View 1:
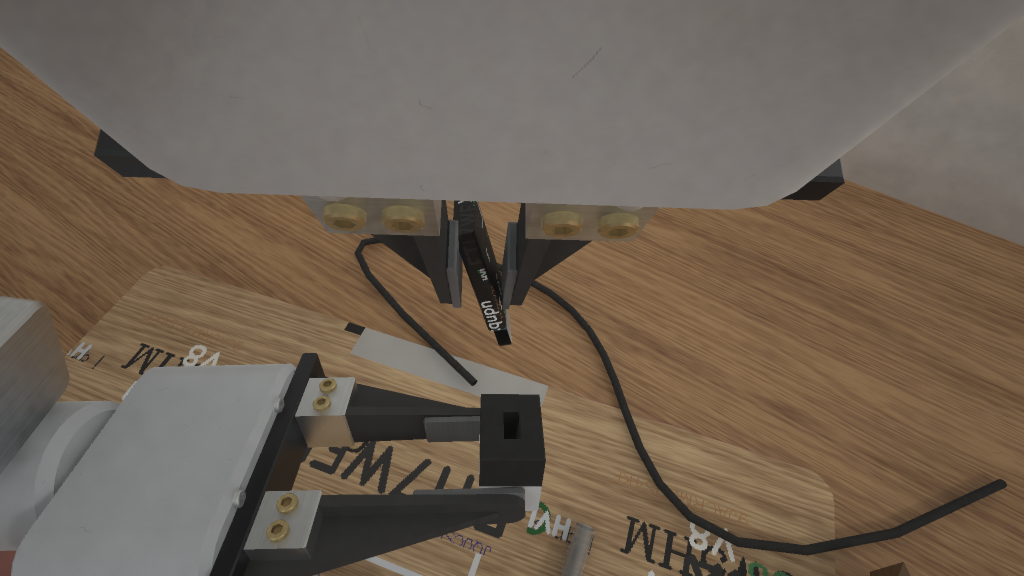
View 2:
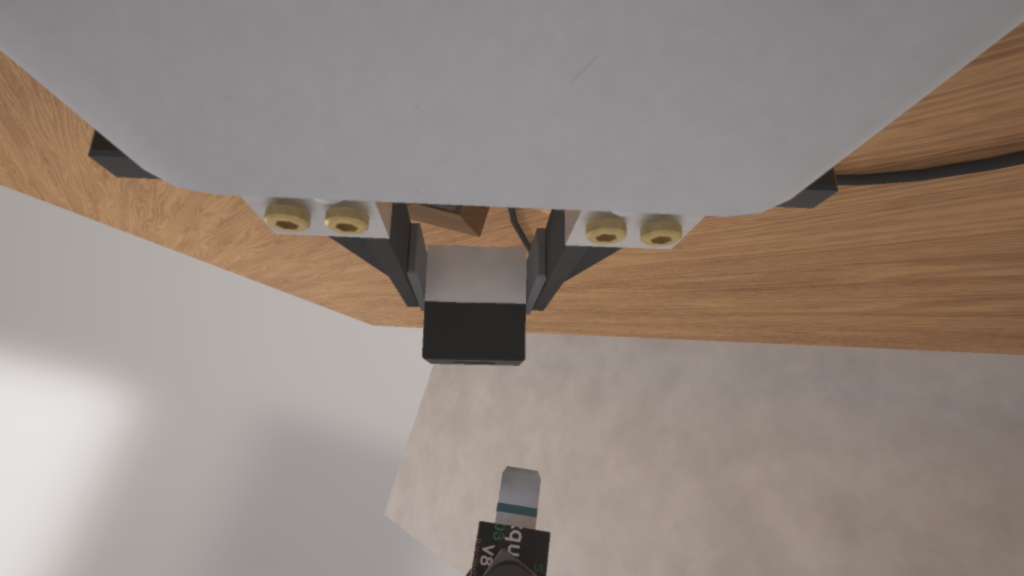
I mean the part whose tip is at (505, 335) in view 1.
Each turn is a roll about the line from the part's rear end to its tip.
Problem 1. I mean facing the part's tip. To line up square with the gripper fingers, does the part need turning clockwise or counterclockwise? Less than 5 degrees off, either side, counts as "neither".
neither

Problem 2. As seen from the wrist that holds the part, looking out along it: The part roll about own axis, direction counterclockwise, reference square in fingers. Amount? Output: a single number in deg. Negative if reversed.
+1
